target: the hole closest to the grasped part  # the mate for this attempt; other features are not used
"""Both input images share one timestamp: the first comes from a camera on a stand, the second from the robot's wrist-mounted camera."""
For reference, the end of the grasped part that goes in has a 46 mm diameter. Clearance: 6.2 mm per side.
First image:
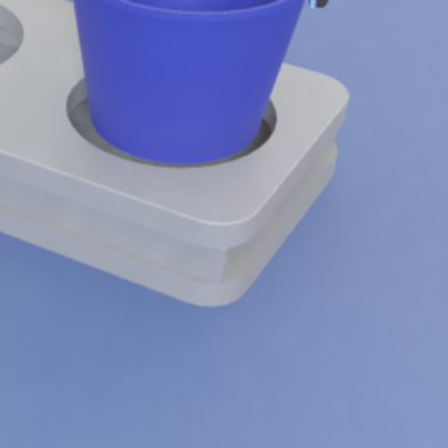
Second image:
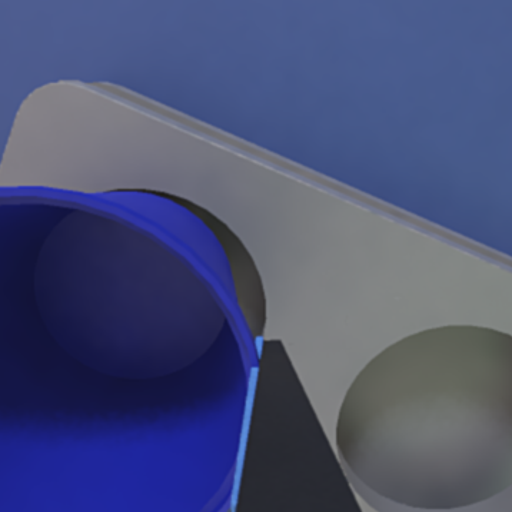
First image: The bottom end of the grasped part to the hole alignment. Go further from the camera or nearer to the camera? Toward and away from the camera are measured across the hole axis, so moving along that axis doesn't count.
Further
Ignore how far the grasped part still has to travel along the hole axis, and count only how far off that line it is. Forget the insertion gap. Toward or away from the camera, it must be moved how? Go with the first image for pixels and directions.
Away from the camera
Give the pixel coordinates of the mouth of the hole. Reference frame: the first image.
[170, 109]
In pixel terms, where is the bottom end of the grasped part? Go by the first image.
[174, 116]
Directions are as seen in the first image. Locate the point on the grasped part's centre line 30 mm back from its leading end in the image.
[184, 16]
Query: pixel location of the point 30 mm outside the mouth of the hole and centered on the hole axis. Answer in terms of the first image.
[180, 10]
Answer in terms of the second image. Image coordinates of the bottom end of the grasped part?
[133, 289]
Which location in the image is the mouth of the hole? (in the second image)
[141, 311]
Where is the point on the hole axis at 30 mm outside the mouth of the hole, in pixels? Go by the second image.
[96, 377]
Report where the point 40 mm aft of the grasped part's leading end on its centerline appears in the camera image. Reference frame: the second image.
[63, 379]
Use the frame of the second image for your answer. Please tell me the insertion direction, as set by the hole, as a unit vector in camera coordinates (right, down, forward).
[-0.02, -0.24, 0.97]
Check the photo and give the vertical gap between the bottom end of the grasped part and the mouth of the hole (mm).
1 mm
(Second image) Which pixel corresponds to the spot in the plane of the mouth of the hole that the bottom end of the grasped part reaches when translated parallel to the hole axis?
[134, 288]
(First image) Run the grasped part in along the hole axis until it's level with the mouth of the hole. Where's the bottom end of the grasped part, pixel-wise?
[173, 120]
